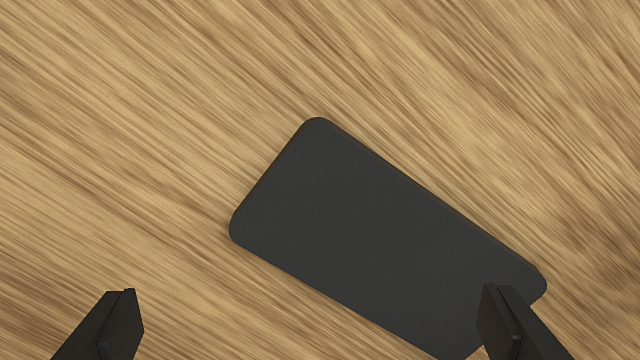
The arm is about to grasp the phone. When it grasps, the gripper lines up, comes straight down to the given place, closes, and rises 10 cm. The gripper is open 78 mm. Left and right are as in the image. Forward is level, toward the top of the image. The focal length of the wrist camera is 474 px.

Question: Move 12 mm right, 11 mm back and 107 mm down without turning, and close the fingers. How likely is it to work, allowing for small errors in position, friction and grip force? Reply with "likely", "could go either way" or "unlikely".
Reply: unlikely

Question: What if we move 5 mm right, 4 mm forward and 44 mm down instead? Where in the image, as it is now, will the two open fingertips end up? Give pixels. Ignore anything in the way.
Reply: (198, 199) and (449, 196)

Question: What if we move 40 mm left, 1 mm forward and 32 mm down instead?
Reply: (33, 230) and (305, 226)

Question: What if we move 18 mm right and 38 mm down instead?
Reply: (242, 219) and (498, 216)
